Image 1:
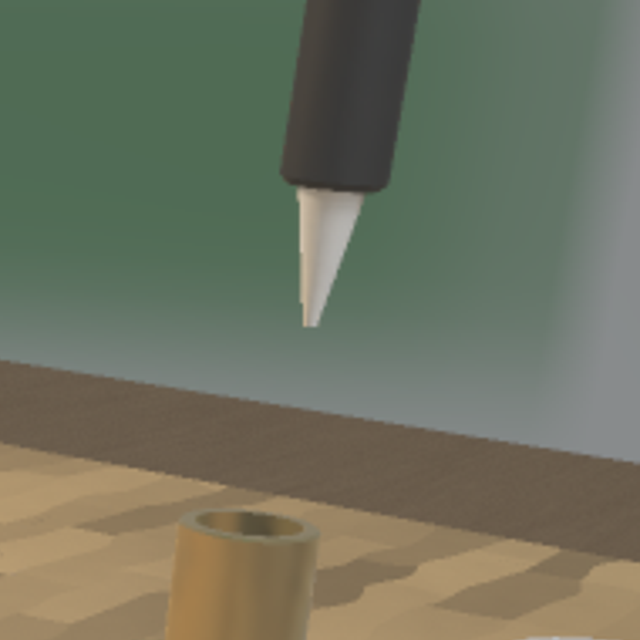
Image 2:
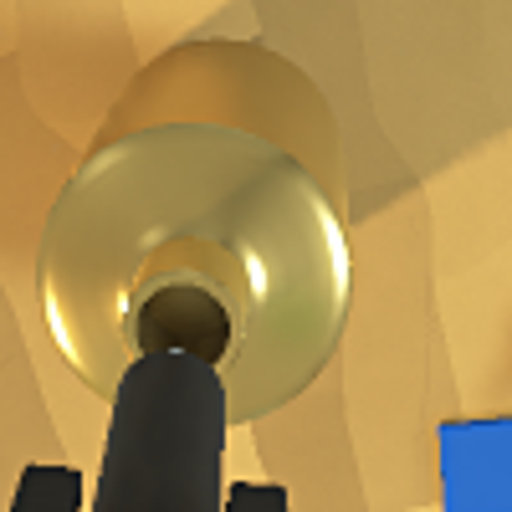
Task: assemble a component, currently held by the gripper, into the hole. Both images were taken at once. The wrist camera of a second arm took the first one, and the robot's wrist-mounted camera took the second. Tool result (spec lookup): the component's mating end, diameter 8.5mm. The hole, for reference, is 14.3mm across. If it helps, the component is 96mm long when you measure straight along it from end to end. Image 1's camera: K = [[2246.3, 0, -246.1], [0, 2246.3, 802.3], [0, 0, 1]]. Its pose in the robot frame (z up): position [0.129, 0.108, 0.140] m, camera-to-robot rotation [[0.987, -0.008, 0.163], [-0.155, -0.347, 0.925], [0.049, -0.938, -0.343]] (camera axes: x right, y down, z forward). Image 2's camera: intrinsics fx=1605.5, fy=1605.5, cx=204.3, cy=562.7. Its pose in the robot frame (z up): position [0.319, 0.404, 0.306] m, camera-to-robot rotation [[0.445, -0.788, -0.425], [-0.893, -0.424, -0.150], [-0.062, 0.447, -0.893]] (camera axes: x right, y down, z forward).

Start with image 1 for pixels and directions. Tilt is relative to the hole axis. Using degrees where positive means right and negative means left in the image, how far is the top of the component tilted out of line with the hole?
1.8°
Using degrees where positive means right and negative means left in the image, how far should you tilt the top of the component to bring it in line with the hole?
-1.8°
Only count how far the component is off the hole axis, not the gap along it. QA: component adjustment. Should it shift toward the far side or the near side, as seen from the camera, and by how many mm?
Near side, 3.3 mm
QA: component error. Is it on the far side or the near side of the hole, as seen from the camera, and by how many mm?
Far side, 3.3 mm
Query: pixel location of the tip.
(309, 326)
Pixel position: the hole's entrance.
(249, 523)
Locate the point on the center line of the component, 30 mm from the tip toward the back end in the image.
(349, 83)
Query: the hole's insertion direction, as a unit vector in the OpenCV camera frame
[-0.05, 0.94, 0.34]
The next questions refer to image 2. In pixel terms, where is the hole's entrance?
(182, 330)
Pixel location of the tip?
(176, 353)
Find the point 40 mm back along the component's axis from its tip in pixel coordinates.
(162, 469)
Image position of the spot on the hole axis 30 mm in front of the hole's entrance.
(166, 401)
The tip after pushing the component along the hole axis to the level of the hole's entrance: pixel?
(190, 295)
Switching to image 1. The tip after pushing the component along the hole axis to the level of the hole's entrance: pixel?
(283, 521)
